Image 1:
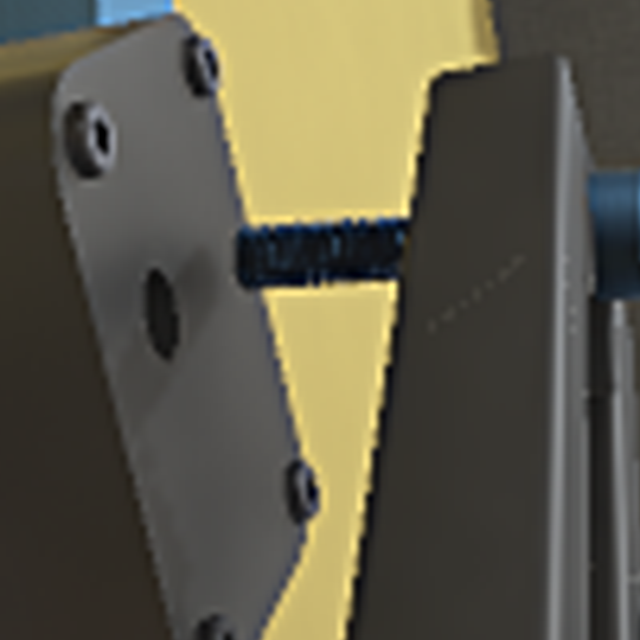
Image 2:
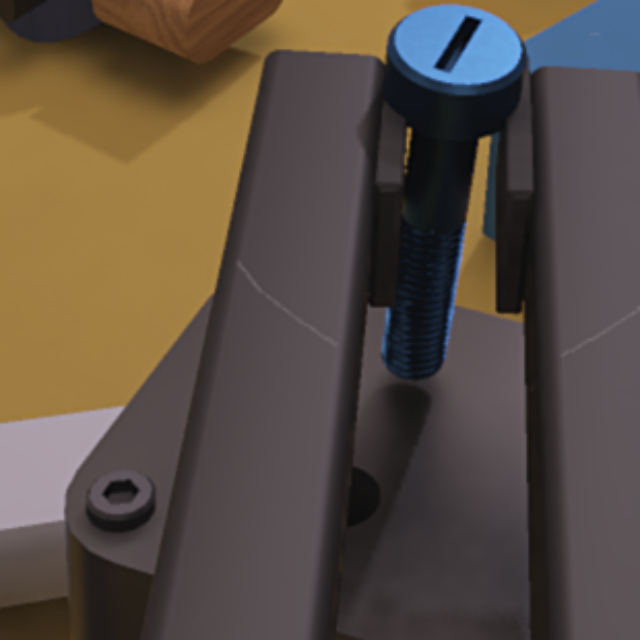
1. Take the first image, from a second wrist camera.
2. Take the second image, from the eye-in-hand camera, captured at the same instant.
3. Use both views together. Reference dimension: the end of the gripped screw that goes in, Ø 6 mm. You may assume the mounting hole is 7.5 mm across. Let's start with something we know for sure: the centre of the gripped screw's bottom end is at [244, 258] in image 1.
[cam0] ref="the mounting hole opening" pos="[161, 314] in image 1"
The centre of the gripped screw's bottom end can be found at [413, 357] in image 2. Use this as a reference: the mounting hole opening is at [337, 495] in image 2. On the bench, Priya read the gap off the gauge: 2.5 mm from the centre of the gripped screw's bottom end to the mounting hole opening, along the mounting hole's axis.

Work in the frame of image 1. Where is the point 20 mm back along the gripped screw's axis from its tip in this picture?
[464, 244]
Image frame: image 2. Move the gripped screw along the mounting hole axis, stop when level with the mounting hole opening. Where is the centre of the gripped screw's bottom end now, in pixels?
[411, 378]
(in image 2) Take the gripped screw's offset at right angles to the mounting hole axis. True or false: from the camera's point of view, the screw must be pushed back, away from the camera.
False
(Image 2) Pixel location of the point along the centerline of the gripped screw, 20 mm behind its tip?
[435, 198]
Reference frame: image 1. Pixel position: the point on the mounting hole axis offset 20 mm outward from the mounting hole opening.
[407, 271]
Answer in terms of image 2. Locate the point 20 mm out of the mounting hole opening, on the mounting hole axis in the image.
[345, 311]
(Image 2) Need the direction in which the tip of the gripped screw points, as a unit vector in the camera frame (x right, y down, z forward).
[-0.15, 0.81, 0.57]
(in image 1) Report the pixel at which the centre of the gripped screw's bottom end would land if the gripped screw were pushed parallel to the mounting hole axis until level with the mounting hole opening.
[217, 263]
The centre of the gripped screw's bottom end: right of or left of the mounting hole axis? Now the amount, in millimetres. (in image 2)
6 mm right
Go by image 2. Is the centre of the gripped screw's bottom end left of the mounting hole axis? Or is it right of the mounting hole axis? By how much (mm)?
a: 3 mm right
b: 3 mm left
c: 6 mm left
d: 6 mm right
d
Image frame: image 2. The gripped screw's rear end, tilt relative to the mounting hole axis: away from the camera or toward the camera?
Toward
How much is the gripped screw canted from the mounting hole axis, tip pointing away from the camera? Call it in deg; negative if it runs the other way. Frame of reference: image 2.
+7
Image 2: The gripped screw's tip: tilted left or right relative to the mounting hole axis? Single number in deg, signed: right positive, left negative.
-3
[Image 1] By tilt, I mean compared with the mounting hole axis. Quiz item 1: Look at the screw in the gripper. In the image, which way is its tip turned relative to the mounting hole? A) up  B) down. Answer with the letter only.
A
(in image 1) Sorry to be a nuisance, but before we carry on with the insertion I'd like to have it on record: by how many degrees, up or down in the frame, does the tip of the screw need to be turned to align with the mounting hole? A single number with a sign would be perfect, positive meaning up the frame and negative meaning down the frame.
-6°
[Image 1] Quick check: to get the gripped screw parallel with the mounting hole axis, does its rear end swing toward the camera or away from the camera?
Away
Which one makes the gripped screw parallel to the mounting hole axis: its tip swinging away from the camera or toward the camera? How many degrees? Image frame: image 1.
4 degrees toward
